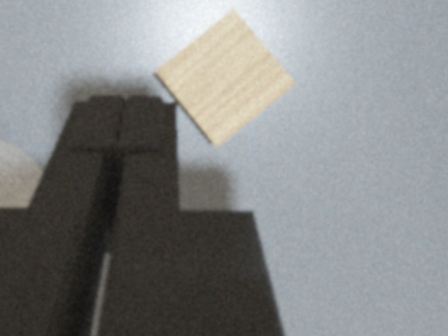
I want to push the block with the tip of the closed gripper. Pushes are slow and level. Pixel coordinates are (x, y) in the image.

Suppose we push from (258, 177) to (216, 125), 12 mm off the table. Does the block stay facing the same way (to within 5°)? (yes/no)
no
